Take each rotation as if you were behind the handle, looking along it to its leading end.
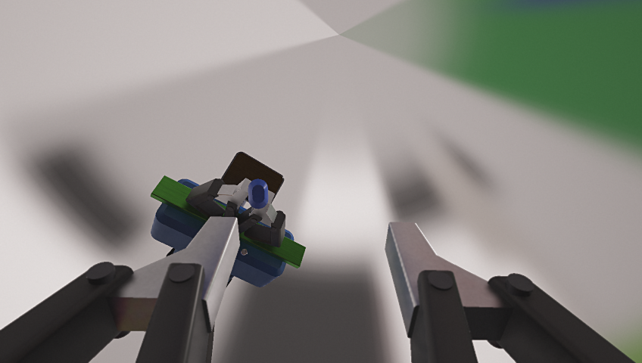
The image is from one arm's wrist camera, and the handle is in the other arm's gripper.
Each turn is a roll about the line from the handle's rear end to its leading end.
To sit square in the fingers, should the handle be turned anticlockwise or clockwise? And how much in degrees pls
anticlockwise, 31°
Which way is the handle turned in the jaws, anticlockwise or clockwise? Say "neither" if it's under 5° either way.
clockwise
